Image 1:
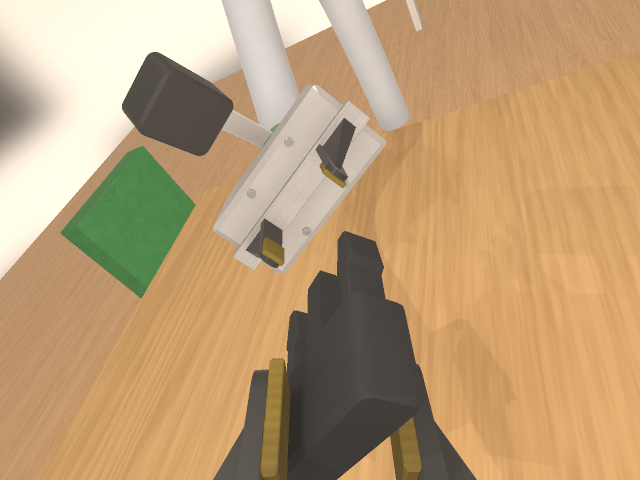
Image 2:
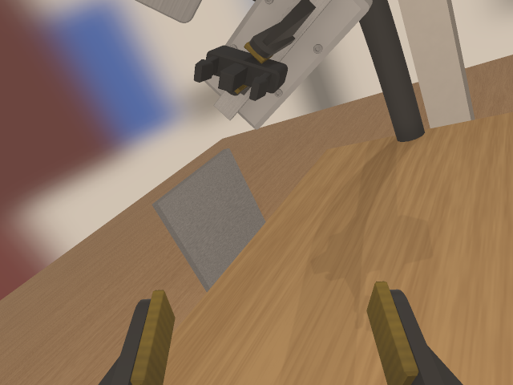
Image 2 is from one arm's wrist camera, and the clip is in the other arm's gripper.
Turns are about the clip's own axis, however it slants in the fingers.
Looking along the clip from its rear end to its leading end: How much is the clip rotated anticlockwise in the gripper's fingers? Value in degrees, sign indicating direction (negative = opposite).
-27.2
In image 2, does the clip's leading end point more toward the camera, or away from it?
Toward
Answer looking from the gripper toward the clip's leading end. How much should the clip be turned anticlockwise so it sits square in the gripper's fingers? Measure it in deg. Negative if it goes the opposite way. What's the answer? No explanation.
+27.2
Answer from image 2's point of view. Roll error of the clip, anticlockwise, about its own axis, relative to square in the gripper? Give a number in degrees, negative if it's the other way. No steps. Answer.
+27.2
